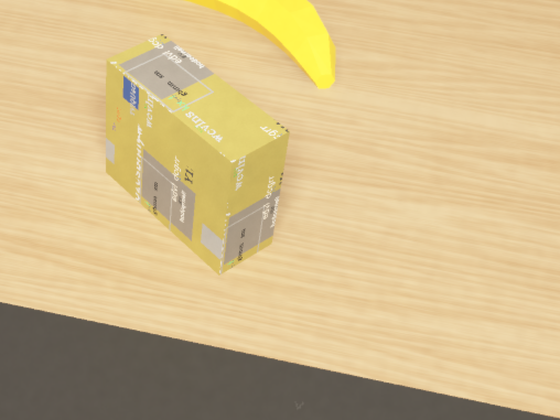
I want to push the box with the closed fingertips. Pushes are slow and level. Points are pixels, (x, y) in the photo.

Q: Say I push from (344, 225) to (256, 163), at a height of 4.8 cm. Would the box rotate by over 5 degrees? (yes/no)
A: no
